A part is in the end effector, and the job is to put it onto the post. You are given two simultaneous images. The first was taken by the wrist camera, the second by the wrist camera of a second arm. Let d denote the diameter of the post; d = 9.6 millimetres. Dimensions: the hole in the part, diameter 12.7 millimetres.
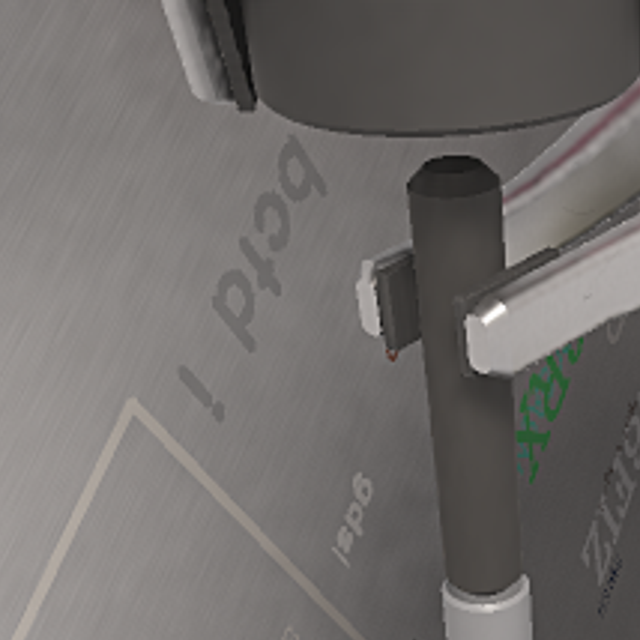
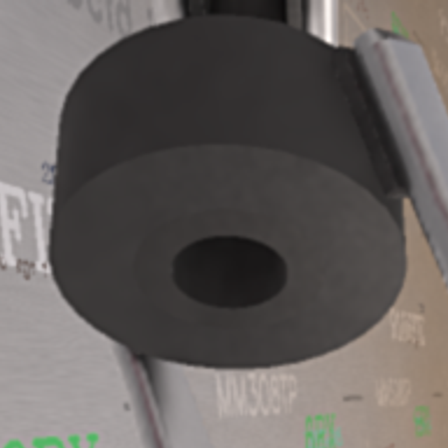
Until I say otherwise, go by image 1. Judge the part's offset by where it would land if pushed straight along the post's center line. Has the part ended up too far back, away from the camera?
Yes
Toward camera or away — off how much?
3.0 mm away from the camera.
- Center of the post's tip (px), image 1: [452, 164]
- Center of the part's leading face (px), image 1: [449, 81]
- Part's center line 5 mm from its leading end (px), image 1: [445, 27]
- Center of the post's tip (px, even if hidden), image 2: [249, 117]
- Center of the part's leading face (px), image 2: [231, 150]
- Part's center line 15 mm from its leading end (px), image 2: [230, 258]
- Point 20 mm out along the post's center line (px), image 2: [248, 255]
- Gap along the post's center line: 7.1 mm
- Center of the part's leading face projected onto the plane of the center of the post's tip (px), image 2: [231, 102]
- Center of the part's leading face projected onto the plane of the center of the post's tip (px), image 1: [455, 155]
